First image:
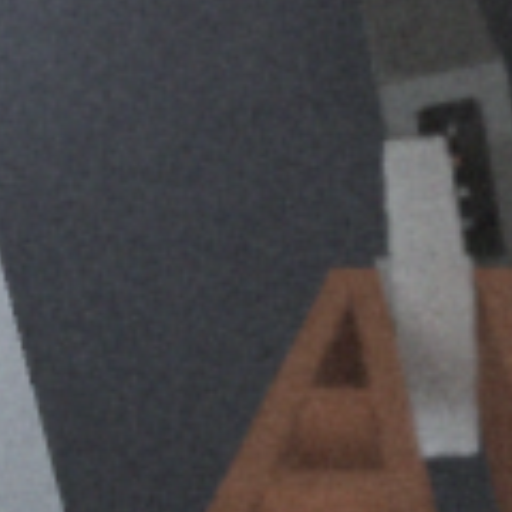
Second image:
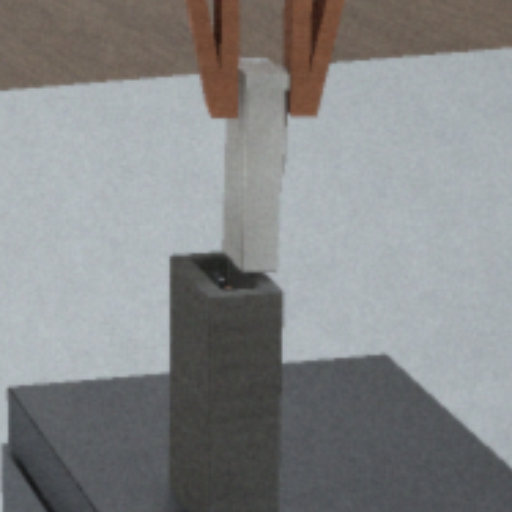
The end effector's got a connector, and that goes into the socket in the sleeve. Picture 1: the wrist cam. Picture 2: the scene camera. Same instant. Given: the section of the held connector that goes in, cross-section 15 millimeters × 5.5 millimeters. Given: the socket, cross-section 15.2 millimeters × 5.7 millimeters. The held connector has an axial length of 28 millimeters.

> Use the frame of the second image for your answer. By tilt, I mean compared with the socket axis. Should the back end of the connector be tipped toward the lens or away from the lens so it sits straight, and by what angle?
Toward the lens, 5°
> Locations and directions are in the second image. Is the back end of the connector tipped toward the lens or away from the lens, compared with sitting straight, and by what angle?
Away from the lens, 5°
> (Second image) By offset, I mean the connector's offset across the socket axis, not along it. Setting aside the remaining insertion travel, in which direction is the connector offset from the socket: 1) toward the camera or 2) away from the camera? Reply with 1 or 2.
2
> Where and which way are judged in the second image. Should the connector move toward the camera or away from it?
toward
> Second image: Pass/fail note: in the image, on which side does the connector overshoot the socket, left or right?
Right
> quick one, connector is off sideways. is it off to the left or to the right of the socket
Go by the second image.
to the right
